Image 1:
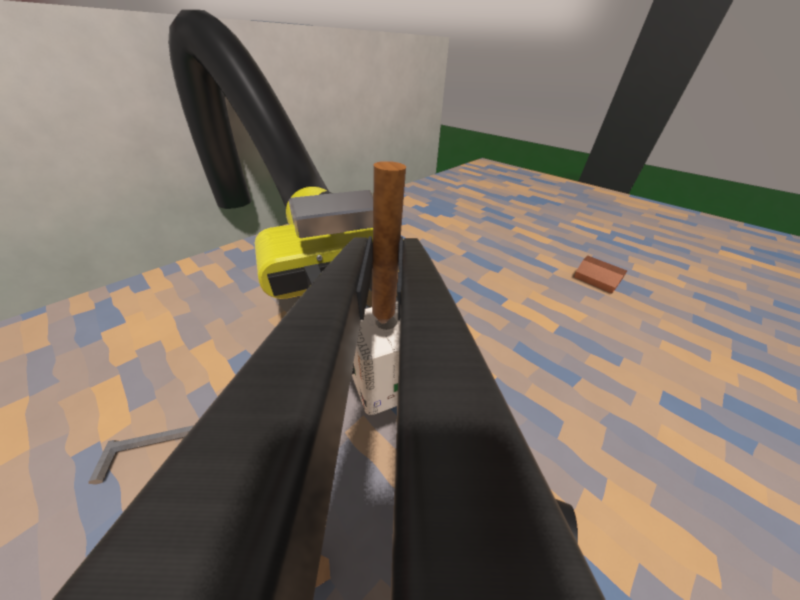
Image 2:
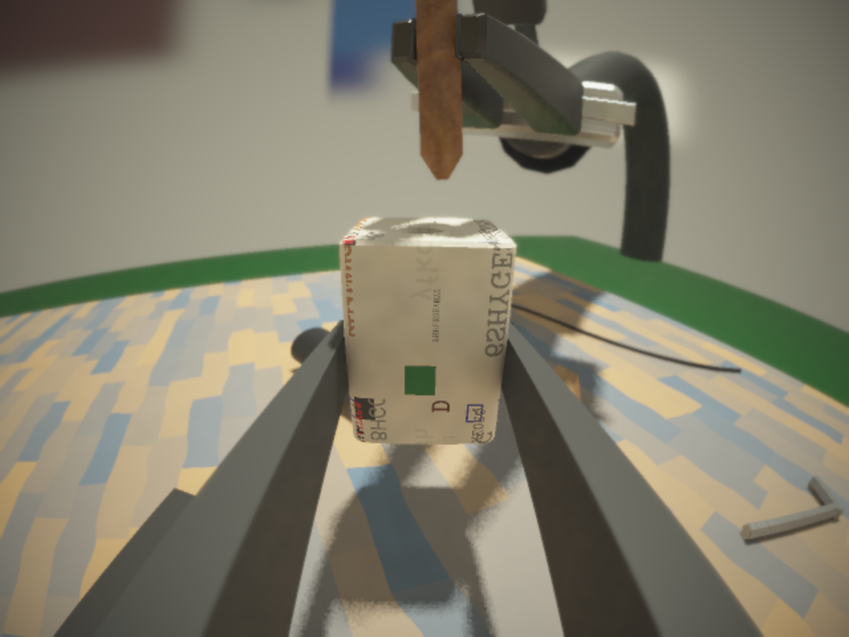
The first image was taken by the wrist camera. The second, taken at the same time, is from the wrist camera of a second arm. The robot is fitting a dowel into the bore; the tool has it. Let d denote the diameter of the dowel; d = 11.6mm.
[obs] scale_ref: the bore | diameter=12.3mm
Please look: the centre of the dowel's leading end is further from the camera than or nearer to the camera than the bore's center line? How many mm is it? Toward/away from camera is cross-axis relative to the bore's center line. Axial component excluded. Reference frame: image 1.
13 mm nearer

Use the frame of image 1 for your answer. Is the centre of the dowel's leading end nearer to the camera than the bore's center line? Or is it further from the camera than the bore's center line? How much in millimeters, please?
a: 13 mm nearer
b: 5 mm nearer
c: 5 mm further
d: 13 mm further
a
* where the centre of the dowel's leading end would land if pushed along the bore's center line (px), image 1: (383, 337)
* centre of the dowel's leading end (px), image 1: (383, 321)
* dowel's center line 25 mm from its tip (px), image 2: (439, 91)
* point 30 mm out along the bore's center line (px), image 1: (385, 279)
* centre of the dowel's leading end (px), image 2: (442, 179)
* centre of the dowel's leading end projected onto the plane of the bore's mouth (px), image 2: (441, 222)
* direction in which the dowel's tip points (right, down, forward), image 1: [-0.07, 0.77, 0.63]
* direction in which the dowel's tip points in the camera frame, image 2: [0.03, 0.93, 0.36]
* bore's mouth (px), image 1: (386, 321)
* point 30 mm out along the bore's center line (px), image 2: (421, 109)

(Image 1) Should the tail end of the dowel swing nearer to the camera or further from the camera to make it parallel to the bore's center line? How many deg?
0°
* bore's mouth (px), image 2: (419, 229)
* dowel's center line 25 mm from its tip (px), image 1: (384, 282)

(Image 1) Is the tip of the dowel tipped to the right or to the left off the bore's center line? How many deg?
3° left

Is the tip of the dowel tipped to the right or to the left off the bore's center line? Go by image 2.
right
